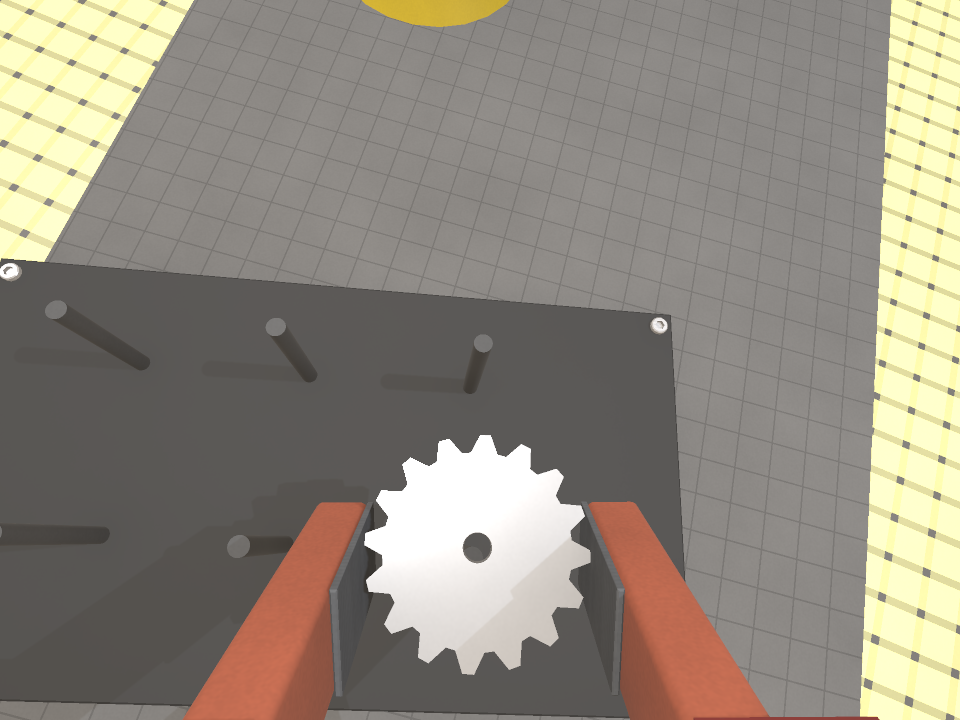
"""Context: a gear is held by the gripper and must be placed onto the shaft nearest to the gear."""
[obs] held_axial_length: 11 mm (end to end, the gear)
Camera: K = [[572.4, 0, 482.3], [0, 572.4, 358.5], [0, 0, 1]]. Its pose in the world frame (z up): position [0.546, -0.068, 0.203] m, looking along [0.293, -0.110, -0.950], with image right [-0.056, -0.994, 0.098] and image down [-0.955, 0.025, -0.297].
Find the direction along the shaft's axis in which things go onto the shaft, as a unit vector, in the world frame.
[0.00, 0.00, -1.00]

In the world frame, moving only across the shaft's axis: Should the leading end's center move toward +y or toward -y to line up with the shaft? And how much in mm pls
-y, 0.3 mm

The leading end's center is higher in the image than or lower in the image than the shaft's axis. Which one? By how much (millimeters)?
Higher, 2.8 mm

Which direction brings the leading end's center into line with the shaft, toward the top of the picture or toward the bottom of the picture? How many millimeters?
Down, 2.8 mm

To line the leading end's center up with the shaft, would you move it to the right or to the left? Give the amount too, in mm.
Right, 0.4 mm

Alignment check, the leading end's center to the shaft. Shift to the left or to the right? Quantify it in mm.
Right, 0.4 mm

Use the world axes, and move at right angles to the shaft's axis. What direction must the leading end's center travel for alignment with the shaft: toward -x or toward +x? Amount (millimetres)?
-x, 2.8 mm

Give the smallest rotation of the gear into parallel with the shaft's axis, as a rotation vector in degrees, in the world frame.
[5, 0, 0]

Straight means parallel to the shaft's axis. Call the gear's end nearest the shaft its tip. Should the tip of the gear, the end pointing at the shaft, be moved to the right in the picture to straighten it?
No

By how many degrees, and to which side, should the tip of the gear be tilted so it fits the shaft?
5° to the left
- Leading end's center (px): [477, 546]
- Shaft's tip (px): [472, 557]
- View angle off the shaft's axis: 5°
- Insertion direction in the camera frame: [-0.10, 0.30, 0.95]
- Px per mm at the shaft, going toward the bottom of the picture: 4.3
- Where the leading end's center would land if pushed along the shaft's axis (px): [470, 545]
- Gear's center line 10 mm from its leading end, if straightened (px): [481, 547]
